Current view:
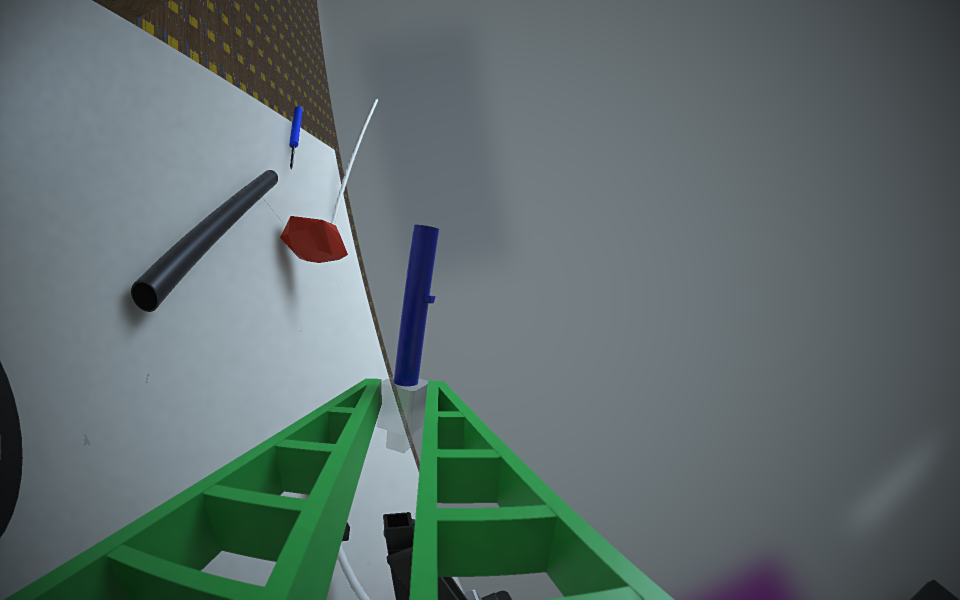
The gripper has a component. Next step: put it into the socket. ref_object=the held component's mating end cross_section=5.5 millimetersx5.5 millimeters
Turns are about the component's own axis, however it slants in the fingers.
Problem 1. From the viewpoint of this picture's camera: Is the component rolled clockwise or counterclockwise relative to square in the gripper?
Clockwise

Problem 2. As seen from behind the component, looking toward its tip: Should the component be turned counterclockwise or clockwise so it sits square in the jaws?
Counterclockwise
